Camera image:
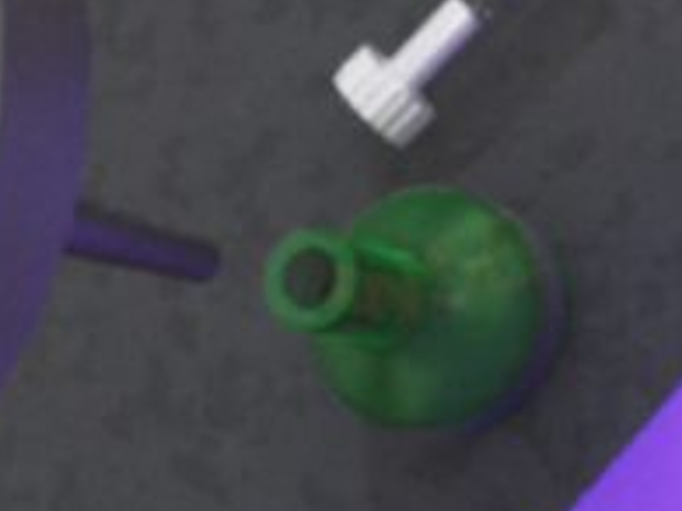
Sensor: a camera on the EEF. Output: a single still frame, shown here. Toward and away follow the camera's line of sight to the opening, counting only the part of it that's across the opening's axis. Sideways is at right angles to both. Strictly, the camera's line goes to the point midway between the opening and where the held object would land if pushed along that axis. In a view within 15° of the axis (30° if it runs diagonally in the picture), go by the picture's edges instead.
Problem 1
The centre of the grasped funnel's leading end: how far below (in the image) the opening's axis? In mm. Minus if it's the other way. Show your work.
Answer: Tip at [201, 261], opening at [309, 278]
Gap along the axis ≈ 26.0 mm
Pushed straight in, it lands at [300, 287]
Its miss has a component of 10.9 px toward the bottom of the picture
Scale that way ≈ 8.51 px/mm
Offset = 10.9 / 8.51 = 1.3 mm
Answer: 1.3

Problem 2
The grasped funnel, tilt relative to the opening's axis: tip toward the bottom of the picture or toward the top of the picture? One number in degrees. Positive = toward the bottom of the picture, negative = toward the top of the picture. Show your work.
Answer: Tip at [201, 261]
30 mm back along its center line: [53, 220]
If it were straight, that would be at [55, 222]
The difference has a component of 1.1 px toward the top of the picture
At about 10.86 px/mm, that's 1.1 / 10.86 = 0.1 mm
Its back end leans asin(0.1 / 30) = 0° that way
Answer: 0

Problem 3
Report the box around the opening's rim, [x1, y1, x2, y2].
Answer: [280, 247, 337, 309]

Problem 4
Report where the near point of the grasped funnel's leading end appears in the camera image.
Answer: [220, 266]

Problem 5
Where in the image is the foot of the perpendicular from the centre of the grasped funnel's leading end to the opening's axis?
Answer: [210, 250]
